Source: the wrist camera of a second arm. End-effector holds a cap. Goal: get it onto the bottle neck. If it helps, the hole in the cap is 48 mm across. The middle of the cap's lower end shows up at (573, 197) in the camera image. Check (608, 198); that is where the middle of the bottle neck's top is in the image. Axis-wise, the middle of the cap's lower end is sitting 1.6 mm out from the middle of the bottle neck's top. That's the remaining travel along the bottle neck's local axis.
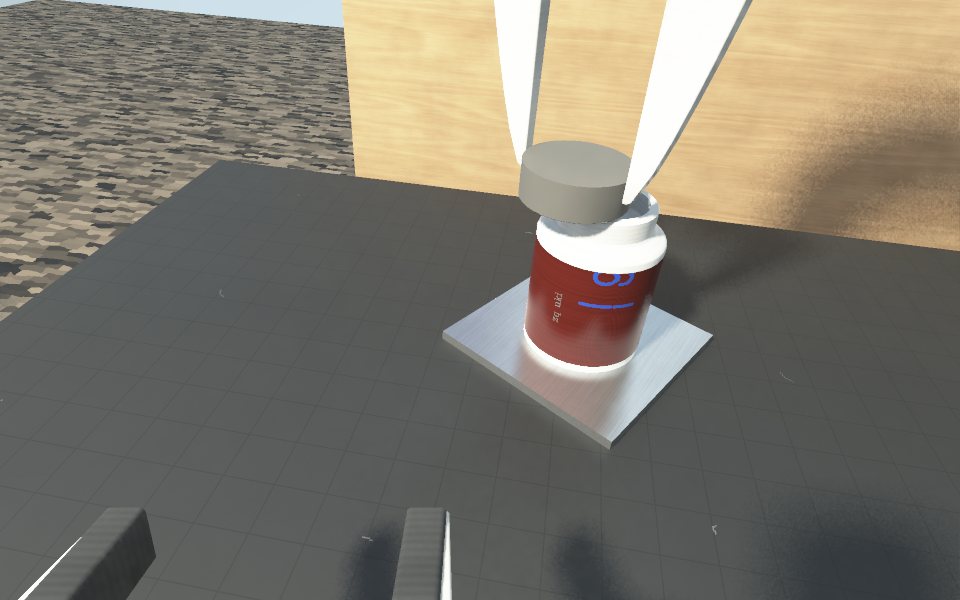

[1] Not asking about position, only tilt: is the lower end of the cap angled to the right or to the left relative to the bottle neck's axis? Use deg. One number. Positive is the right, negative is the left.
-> 0.1
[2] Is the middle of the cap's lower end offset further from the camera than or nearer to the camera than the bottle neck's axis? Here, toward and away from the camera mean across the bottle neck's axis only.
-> nearer
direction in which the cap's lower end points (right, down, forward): [-0.05, 0.80, 0.60]
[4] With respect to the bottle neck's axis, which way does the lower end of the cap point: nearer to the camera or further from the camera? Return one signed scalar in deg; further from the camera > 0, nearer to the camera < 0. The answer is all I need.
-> 0.2
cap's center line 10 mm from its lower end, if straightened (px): (576, 176)
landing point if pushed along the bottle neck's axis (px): (572, 200)
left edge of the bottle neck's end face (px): (560, 191)
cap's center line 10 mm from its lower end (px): (576, 176)
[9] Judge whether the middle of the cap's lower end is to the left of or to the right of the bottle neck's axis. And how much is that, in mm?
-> 15.8 mm left
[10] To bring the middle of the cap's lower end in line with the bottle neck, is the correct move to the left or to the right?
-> right
